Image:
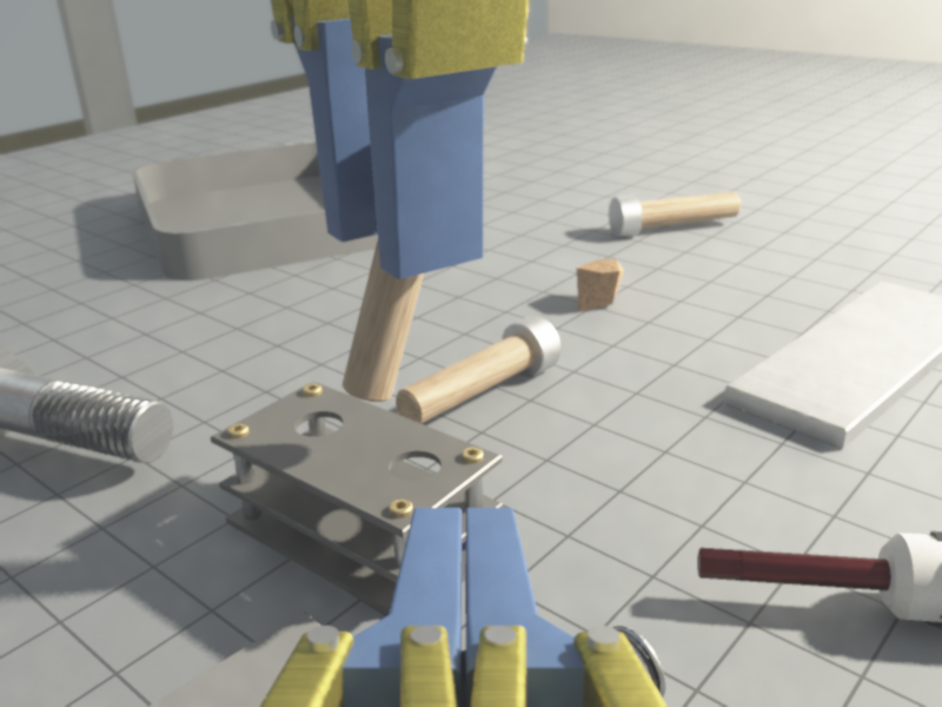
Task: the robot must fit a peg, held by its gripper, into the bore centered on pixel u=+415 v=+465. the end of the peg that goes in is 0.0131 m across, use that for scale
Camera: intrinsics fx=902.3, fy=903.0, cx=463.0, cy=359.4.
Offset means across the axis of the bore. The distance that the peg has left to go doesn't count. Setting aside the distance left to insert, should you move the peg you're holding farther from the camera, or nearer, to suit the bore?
Nearer

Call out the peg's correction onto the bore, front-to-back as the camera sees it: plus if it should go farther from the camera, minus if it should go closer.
-11.2 mm

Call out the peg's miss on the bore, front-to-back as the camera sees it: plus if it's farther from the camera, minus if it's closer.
+11.2 mm

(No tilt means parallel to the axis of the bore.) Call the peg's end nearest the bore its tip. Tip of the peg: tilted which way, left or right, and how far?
18° to the left

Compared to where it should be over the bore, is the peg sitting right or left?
left

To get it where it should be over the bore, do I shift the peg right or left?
right

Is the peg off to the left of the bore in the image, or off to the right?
It's off to the left.

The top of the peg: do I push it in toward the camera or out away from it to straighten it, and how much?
In toward the camera, 10 degrees
